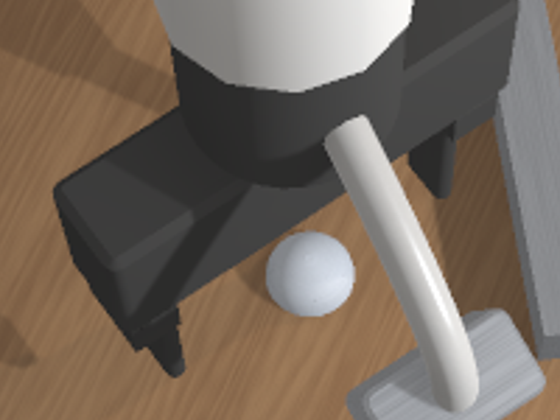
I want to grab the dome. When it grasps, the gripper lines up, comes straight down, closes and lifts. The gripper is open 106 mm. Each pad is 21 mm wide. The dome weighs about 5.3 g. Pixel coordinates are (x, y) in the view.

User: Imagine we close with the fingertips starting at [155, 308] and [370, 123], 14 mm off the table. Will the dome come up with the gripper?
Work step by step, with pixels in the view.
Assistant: Way in: clear.
Between the pads: nothing. They close 6 mm to the side of it.
Answer: No
